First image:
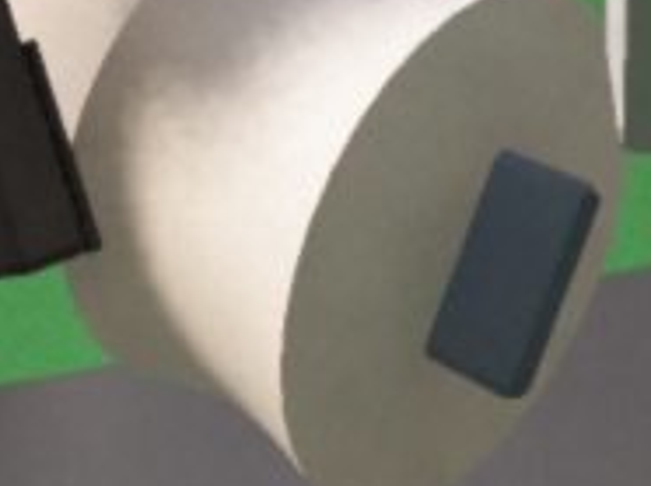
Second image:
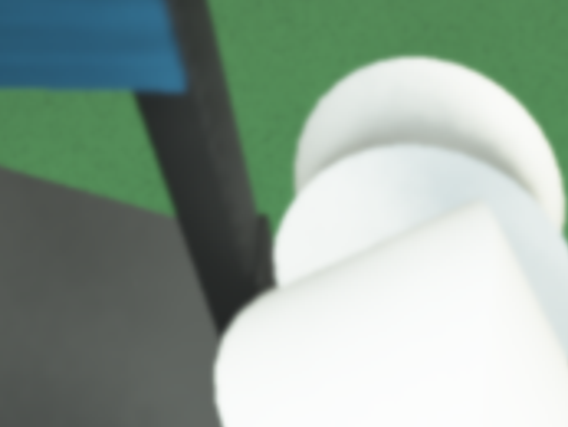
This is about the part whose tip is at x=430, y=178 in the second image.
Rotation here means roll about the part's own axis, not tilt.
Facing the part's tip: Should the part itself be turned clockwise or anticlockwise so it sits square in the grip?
Anticlockwise

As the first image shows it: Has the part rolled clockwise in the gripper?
Yes
